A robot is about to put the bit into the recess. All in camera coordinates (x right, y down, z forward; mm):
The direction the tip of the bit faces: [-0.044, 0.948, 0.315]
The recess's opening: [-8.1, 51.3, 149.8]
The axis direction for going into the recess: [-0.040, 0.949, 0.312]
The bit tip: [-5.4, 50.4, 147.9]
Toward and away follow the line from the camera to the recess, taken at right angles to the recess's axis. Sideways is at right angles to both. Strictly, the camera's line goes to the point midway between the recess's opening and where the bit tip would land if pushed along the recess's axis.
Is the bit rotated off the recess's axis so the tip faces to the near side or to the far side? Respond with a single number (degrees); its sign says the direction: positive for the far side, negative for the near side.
0
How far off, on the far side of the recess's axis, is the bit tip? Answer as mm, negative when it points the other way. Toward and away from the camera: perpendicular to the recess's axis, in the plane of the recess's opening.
-1.6
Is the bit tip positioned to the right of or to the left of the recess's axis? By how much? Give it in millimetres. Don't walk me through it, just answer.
2.6 mm right
